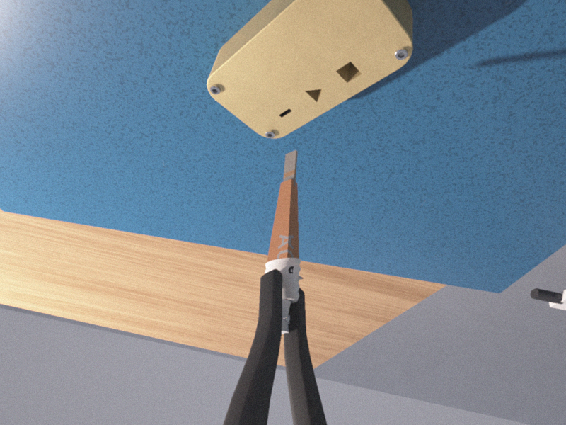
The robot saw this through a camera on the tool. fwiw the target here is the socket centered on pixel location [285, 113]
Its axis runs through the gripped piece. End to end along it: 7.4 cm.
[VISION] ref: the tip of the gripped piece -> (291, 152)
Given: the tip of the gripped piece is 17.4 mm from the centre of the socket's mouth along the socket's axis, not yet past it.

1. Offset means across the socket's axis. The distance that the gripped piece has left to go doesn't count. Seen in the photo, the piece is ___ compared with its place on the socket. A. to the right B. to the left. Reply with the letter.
A
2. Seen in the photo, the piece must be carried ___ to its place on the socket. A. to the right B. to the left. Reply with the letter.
B
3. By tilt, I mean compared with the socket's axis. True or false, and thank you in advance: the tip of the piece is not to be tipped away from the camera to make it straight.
False
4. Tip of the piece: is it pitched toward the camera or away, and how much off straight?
Toward, 5°
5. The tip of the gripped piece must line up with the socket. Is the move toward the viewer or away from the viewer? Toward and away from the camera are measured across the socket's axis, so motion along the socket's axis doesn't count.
Toward
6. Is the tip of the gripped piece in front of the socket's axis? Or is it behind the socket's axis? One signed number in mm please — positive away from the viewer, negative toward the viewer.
+4.3
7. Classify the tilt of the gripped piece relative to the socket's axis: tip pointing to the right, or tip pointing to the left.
Left
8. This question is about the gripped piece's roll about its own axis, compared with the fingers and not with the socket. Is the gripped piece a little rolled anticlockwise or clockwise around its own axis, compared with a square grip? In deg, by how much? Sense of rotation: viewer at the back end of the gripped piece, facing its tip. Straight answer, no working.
0 degrees
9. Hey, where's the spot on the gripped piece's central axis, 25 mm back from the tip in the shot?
(287, 204)
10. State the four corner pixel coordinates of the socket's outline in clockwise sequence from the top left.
(278, 115), (289, 108), (292, 110), (281, 117)
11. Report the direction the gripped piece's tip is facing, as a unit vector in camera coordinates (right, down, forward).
[0.07, -0.89, 0.45]
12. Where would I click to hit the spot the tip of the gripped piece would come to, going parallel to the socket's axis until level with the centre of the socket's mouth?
(297, 123)
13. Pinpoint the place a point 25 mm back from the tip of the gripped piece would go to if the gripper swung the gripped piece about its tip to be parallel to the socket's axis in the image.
(281, 201)
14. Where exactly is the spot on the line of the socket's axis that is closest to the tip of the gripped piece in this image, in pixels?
(278, 142)
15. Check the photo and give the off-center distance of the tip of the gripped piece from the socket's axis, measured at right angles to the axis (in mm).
7.5
